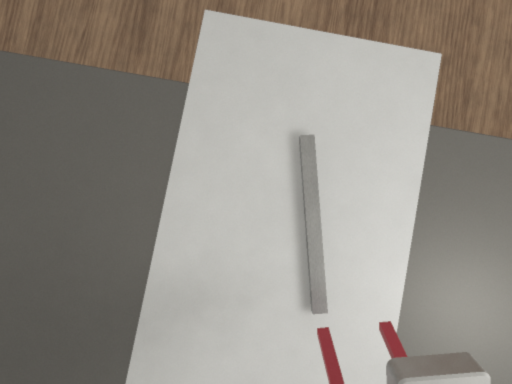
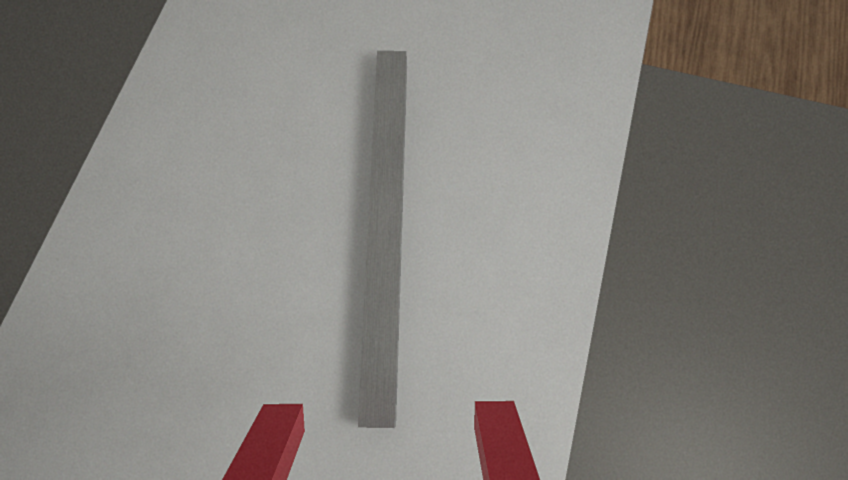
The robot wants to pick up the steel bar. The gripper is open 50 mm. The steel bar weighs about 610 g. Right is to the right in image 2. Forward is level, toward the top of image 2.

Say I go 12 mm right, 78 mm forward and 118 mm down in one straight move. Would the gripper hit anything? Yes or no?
No
